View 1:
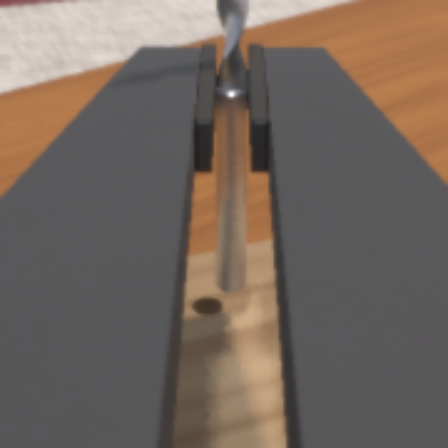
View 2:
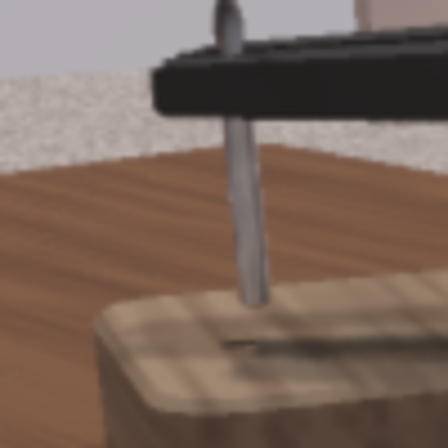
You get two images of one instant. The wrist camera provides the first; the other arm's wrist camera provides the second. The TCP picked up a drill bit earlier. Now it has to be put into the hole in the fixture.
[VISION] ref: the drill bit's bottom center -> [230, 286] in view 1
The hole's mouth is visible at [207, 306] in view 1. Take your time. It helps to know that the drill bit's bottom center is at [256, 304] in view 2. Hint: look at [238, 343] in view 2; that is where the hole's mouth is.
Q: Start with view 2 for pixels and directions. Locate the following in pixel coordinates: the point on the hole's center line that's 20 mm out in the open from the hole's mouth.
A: [218, 152]
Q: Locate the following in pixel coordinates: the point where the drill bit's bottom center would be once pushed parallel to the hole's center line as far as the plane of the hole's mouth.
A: [259, 338]
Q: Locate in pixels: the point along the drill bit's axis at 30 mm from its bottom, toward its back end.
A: [227, 14]
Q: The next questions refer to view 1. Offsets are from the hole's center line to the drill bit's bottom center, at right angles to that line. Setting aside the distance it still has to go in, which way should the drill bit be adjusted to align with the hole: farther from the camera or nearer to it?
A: Farther
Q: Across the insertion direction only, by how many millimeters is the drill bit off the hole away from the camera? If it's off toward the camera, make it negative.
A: -1.7 mm
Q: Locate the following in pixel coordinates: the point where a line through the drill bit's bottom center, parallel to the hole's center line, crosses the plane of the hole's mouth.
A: [230, 314]
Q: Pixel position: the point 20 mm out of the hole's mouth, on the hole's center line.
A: [207, 143]
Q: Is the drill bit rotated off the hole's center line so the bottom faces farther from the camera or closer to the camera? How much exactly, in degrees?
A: 0°
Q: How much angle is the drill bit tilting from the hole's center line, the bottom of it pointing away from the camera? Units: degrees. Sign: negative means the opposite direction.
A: 0
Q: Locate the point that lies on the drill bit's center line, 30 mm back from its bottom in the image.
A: [232, 24]
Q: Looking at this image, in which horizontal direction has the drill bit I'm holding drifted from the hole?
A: To the right.
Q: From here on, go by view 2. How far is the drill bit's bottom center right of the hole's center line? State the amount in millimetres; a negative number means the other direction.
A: 2.3
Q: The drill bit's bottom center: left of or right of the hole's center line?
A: Right
